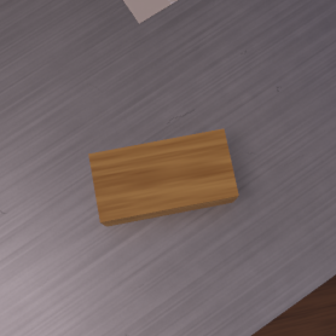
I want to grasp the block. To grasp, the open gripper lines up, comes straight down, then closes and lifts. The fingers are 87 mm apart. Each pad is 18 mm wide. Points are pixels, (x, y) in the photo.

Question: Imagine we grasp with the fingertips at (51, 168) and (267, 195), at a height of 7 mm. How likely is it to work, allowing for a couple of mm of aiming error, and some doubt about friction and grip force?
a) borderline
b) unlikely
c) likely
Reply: c
